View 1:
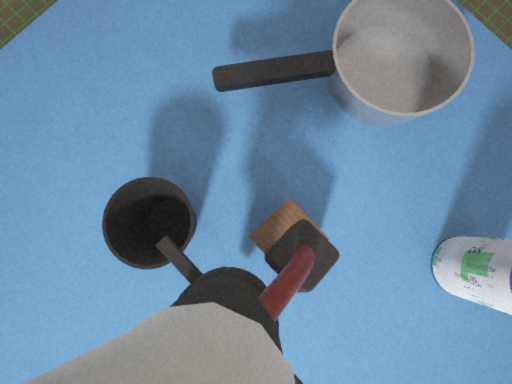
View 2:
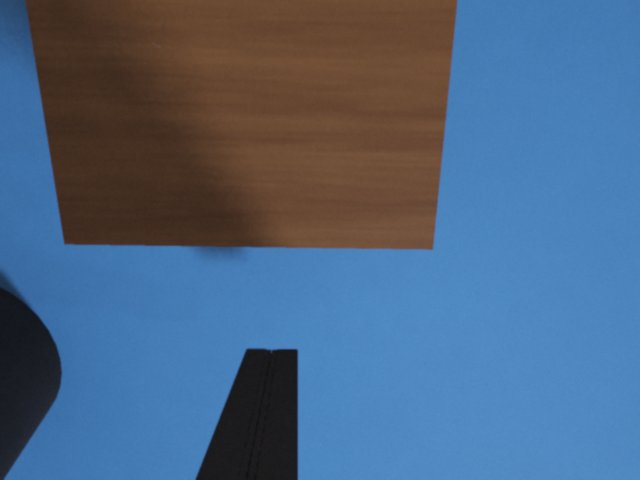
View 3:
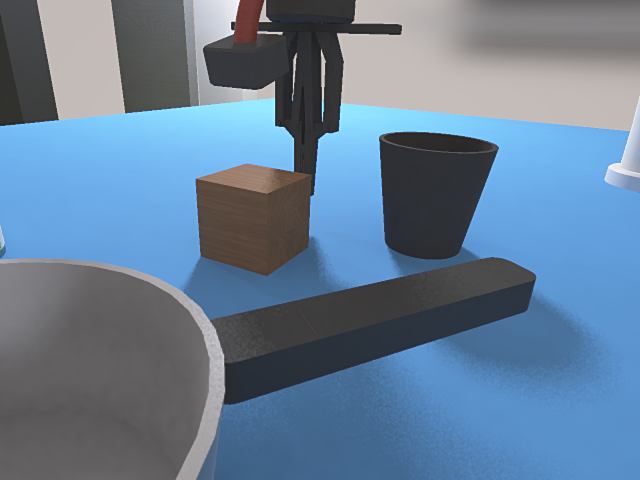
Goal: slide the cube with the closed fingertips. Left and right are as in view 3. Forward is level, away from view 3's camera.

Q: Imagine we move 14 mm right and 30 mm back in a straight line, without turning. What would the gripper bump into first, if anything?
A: Nothing
